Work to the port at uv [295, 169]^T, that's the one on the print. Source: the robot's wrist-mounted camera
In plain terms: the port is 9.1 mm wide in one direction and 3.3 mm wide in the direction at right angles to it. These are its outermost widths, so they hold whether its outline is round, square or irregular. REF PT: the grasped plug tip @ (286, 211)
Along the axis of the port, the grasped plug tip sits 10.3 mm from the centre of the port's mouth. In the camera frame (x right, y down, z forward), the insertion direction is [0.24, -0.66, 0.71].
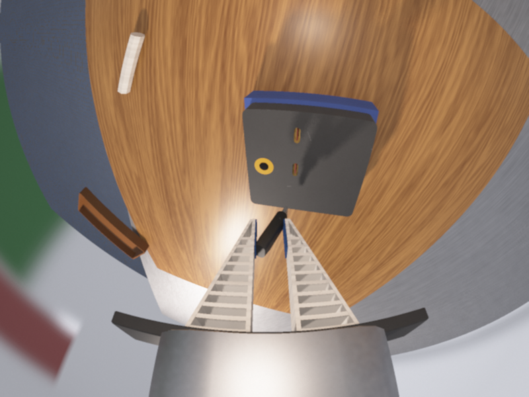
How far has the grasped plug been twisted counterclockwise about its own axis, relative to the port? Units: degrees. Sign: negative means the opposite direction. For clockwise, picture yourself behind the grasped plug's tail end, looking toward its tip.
-1

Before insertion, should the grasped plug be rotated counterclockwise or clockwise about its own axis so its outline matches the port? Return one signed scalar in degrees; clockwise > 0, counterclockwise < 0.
-1

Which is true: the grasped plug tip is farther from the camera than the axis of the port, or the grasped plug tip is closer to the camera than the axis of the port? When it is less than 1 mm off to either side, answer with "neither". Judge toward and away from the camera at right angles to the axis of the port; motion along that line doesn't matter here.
Farther

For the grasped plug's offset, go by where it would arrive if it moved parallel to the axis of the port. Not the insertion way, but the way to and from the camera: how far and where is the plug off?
25.1 mm too far from the camera

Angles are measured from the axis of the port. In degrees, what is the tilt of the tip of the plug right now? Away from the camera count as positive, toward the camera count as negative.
+6°

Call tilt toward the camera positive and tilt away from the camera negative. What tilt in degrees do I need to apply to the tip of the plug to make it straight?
+6°

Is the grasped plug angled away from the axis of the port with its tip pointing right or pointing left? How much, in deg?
Right, 13°

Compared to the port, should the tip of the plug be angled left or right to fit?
Left.

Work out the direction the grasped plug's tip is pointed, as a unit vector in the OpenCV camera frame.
[0.44, -0.51, 0.74]

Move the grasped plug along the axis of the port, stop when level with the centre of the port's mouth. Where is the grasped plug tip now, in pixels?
(288, 200)
